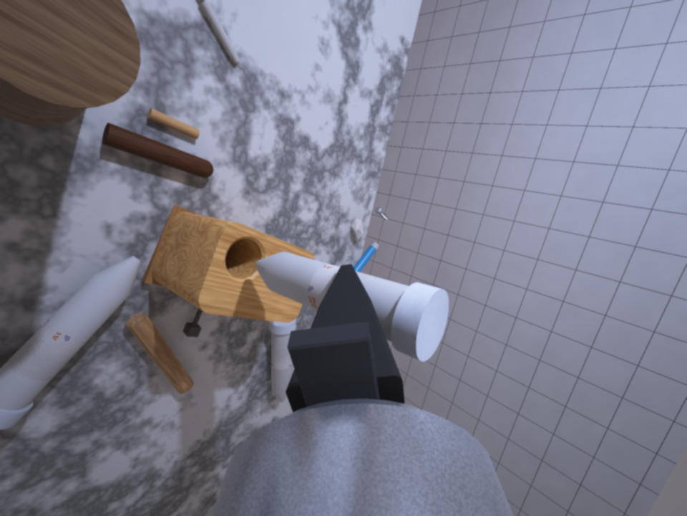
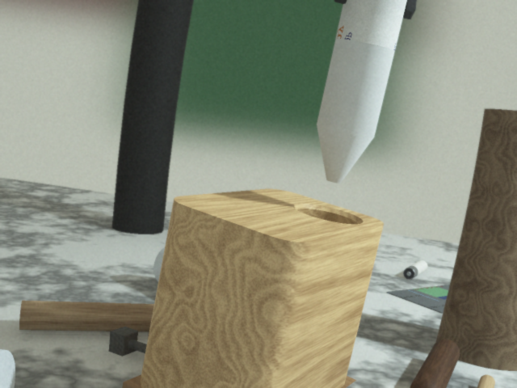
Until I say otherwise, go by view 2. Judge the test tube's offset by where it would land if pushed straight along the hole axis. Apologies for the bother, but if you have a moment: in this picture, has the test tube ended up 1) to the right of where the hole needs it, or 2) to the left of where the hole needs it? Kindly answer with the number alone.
2
